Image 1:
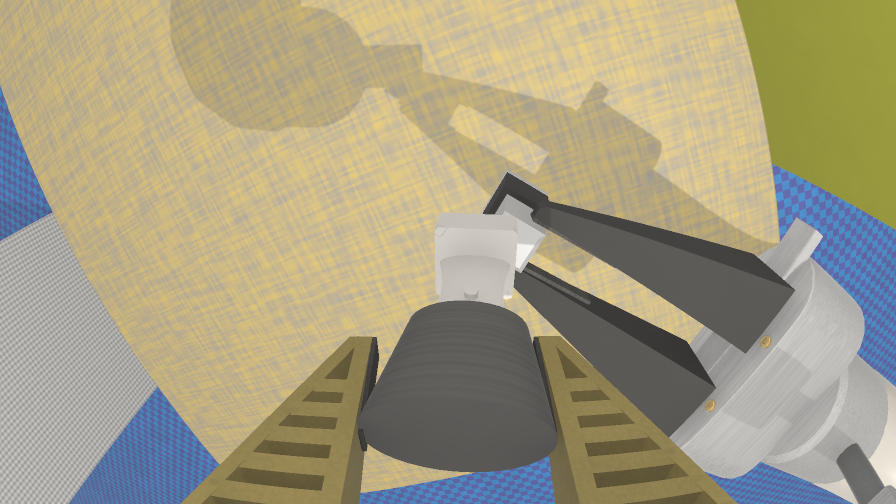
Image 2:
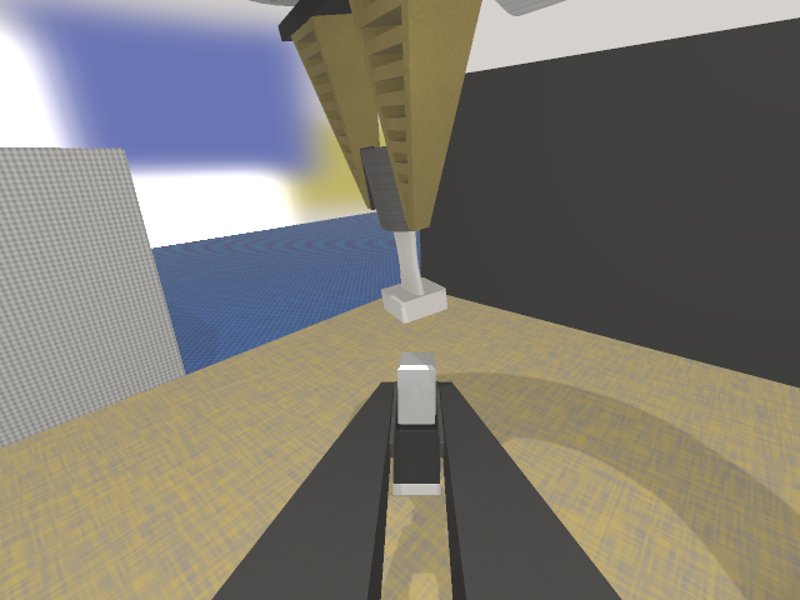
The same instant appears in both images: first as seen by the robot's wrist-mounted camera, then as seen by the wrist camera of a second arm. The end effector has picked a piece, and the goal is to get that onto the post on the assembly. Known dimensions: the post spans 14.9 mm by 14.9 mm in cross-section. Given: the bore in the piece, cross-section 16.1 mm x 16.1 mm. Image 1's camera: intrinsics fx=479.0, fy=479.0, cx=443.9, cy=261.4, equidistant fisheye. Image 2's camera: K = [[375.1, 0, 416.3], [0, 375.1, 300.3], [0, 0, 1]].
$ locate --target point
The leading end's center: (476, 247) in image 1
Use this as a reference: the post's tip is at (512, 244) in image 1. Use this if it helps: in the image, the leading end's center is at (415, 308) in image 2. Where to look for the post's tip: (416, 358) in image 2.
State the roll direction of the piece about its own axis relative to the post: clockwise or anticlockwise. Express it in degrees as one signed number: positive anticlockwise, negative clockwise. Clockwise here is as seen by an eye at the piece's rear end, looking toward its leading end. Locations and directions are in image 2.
+27

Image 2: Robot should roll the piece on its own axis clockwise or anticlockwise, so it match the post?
clockwise

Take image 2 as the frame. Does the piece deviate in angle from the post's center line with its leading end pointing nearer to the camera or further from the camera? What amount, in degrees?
further, 7°

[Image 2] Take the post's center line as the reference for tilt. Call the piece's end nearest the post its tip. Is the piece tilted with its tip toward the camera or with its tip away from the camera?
It's tilted 7° with its tip away from the camera.

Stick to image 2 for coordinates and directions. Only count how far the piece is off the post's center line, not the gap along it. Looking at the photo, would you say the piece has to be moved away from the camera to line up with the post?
No

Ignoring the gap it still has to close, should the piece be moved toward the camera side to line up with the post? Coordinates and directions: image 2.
Yes

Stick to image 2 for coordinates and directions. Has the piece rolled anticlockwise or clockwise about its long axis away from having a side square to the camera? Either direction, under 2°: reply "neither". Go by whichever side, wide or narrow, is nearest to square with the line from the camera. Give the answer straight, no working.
anticlockwise

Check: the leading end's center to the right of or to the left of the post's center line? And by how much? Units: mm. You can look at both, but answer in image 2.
left, 0.5 mm

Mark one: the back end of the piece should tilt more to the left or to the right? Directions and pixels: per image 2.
right

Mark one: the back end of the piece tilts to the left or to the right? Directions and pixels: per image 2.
left
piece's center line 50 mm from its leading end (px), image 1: (462, 379)
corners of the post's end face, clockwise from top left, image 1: (506, 219), (539, 238), (519, 268), (487, 250)
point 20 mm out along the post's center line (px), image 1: (511, 268)
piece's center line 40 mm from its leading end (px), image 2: (401, 213)
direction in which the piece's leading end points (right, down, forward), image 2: [0.13, 0.92, 0.38]
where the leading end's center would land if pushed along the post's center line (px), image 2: (415, 348)
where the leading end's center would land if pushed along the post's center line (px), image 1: (482, 228)
